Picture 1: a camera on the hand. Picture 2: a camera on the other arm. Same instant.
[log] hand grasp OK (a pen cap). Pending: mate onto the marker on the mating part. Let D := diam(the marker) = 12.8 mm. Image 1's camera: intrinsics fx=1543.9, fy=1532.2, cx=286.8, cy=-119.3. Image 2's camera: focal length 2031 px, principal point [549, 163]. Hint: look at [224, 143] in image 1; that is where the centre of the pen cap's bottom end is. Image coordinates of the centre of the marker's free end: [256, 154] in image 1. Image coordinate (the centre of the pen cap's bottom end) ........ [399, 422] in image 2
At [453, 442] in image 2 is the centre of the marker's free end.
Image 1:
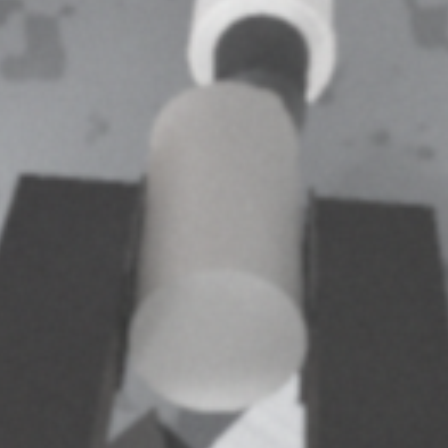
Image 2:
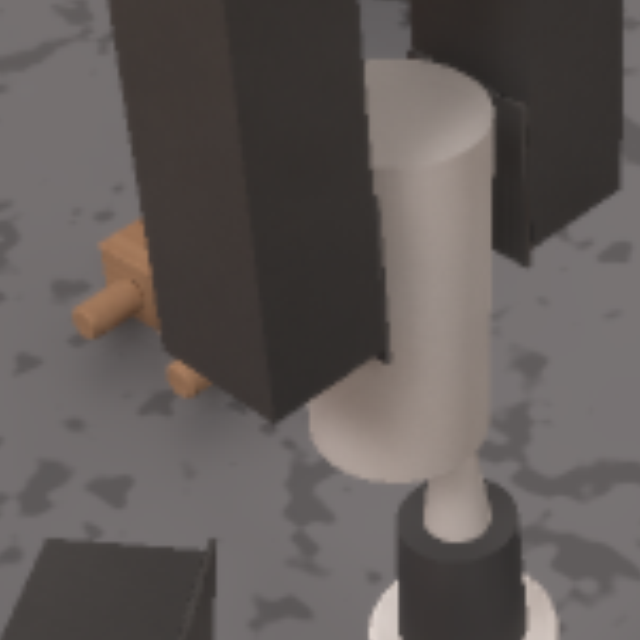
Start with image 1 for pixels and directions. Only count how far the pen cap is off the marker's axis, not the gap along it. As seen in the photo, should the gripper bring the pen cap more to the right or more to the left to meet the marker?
It should bring it more to the right.
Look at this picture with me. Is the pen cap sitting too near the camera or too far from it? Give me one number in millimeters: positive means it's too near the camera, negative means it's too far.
+3.1 mm
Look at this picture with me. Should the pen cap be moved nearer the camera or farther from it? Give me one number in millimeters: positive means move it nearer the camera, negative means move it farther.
-3.1 mm
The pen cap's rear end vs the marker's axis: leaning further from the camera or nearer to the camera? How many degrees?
Further, 1°
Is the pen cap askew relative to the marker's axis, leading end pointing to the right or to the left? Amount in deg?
Left, 2°
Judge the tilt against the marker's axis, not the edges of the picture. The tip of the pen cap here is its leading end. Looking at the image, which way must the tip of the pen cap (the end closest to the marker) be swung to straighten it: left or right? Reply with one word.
right
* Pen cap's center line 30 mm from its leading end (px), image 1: [218, 315]
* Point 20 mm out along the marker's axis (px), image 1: [250, 255]
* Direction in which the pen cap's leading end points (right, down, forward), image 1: [-0.02, -0.38, 0.92]
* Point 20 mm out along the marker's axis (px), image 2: [444, 271]
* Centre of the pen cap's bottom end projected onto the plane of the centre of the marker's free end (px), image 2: [401, 448]
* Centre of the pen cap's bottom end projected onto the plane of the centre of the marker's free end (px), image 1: [225, 128]
